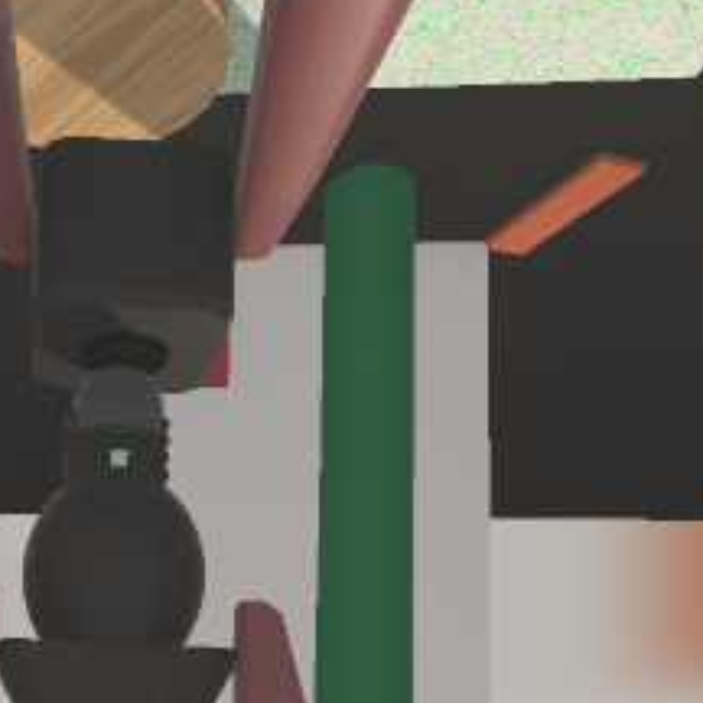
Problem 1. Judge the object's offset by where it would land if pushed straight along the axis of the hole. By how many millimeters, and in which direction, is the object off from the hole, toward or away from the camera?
3 mm away from the camera
